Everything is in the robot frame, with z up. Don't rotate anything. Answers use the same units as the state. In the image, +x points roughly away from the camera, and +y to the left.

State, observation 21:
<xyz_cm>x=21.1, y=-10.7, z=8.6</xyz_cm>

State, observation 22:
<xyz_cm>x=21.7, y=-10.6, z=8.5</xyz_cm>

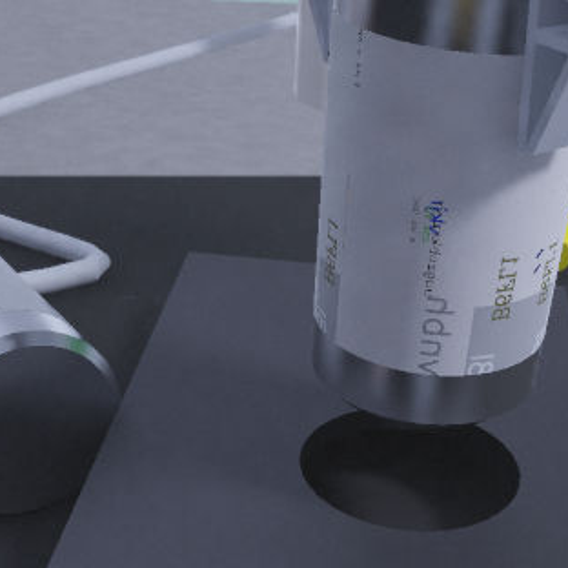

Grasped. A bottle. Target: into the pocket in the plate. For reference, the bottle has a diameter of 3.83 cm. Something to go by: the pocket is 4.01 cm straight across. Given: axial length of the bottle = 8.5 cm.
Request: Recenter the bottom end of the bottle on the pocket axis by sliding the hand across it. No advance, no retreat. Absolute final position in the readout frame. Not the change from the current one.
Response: x=21.7, y=-10.6, z=8.5

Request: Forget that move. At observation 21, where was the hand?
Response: x=21.1, y=-10.7, z=8.6

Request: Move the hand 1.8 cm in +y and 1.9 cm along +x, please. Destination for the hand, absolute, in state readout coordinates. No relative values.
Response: x=23.6, y=-8.8, z=8.5
